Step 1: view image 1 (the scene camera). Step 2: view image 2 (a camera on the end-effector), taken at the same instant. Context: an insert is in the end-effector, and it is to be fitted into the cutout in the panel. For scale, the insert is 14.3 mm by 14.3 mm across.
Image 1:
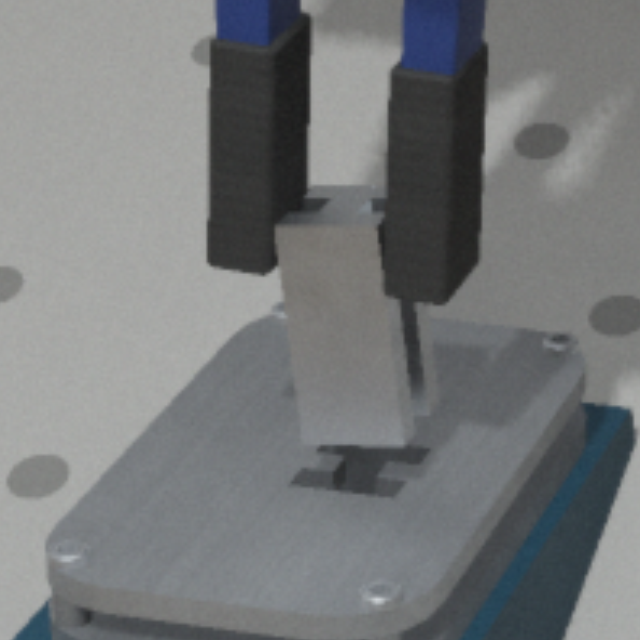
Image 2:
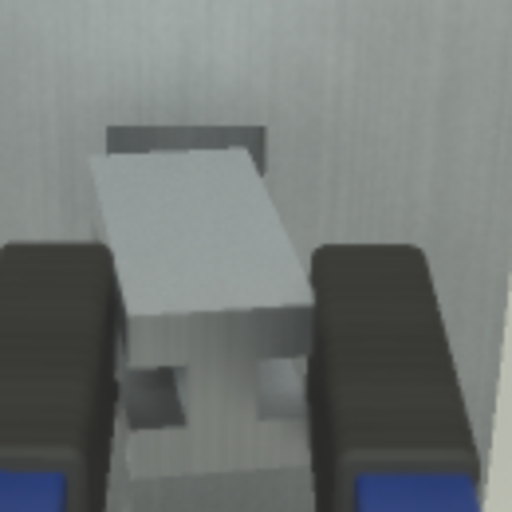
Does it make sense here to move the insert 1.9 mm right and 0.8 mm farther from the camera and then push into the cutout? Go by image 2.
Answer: Not yet. Tilt the insert's back end 6 deg left, pivoting on its tip. Then make that move, and guide it straight in.
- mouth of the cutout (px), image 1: (360, 466)
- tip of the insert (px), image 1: (371, 422)
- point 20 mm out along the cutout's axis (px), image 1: (356, 330)
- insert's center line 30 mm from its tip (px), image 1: (344, 212)
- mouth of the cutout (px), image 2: (186, 200)
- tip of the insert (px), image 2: (168, 224)
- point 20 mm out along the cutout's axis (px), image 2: (196, 292)
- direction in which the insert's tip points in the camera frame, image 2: [-0.17, -0.50, 0.85]
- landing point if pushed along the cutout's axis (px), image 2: (165, 194)
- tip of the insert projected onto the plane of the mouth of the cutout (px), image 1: (373, 470)
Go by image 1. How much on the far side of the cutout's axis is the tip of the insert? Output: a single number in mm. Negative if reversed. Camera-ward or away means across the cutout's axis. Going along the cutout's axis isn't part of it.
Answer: -1.3
